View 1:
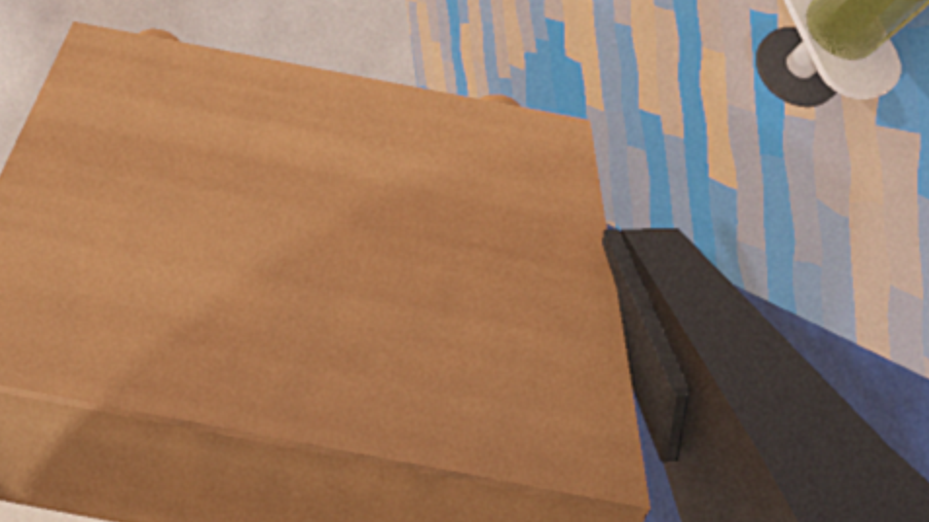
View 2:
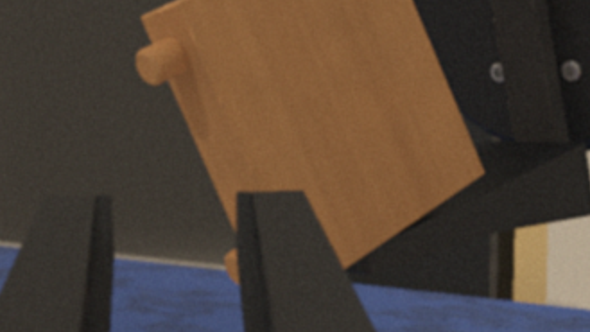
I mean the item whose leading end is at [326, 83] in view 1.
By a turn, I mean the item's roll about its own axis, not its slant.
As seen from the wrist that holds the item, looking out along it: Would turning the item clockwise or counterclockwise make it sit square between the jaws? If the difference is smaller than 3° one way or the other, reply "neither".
Counterclockwise
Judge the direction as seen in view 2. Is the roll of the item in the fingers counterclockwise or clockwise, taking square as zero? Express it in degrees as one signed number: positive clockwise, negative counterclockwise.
-10
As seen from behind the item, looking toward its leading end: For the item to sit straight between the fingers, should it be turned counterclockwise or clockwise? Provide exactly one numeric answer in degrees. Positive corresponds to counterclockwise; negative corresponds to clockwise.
10
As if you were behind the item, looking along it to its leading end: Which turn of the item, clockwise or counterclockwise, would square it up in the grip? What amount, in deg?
10° counterclockwise
